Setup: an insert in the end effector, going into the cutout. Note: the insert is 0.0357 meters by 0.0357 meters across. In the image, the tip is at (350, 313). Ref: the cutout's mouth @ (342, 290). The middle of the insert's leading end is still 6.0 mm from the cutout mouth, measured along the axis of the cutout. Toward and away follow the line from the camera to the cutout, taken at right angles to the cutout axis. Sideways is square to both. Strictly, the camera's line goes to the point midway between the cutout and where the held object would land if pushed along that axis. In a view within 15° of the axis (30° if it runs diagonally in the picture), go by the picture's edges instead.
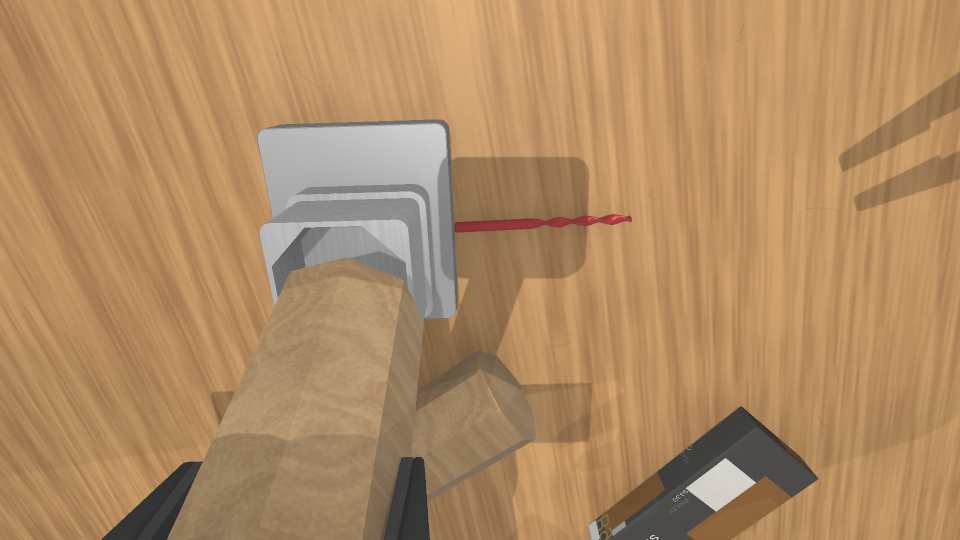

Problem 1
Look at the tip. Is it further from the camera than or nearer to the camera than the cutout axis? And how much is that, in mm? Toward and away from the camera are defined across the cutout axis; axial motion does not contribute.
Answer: 1.5 mm further

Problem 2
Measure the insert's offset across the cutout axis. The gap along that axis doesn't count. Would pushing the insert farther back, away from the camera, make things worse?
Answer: Yes
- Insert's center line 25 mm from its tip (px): (330, 389)
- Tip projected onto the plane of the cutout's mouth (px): (356, 303)
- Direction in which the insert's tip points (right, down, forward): [-0.02, -0.61, 0.79]

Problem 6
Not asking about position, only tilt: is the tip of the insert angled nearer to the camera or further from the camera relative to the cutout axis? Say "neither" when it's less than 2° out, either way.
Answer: Nearer

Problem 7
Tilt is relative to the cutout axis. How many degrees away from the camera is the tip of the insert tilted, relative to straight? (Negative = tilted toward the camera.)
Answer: -13°

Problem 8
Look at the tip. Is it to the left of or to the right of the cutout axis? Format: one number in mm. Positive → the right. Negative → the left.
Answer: 5.1

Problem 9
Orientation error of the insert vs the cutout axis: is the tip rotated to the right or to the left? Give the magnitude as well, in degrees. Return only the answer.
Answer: 10° left

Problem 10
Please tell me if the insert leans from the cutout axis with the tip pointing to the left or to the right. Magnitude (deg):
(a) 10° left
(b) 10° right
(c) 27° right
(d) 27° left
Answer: a
